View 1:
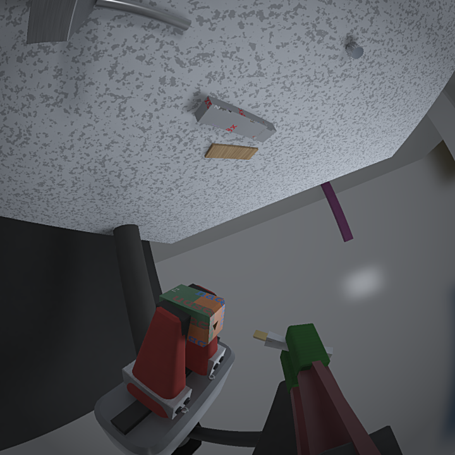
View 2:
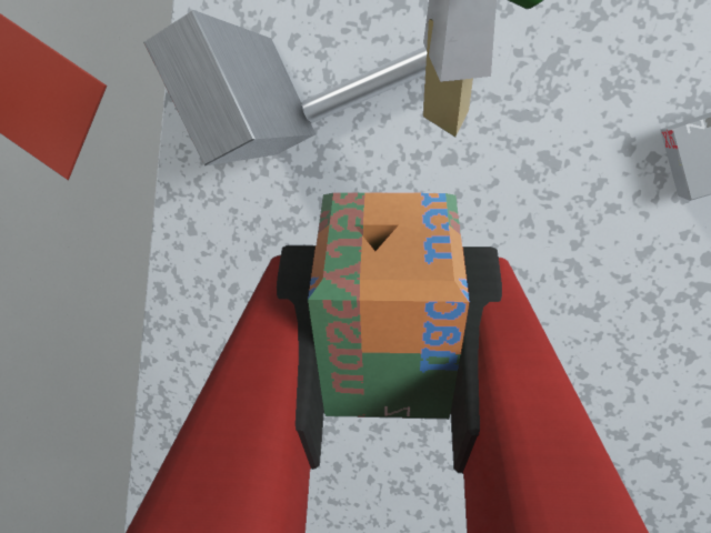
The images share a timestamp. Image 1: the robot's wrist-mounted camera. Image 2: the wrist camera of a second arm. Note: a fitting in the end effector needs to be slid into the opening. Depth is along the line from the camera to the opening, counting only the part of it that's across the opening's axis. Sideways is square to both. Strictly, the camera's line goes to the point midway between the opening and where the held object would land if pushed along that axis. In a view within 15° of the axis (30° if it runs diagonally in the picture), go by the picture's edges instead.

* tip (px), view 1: [254, 334]
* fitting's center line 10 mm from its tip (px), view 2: [460, 14]
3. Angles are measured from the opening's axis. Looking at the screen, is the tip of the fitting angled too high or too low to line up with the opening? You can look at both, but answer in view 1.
Too high
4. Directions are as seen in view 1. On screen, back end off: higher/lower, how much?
Lower, 2°
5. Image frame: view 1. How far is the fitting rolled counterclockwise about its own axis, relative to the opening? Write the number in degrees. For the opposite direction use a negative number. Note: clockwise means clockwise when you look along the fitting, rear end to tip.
10
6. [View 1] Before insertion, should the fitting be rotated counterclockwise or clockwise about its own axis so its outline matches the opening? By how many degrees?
10° clockwise
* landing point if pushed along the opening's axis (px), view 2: [436, 253]
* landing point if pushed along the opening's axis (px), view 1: [221, 323]
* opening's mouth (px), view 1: [215, 325]
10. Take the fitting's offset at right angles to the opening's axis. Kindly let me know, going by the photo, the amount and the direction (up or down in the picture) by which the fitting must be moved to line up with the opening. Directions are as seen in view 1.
Down, 2 mm
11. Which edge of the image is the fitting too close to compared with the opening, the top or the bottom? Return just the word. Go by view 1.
top
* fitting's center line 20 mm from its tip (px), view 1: [295, 346]
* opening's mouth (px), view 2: [376, 233]
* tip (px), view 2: [449, 122]
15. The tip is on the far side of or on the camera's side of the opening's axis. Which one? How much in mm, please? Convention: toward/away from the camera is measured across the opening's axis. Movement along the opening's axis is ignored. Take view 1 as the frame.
7 mm to the far side
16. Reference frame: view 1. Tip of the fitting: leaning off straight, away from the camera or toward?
Toward
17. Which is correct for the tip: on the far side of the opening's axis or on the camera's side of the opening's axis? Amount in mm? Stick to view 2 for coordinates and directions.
3 mm to the camera's side
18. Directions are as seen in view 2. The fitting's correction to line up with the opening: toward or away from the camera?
Away
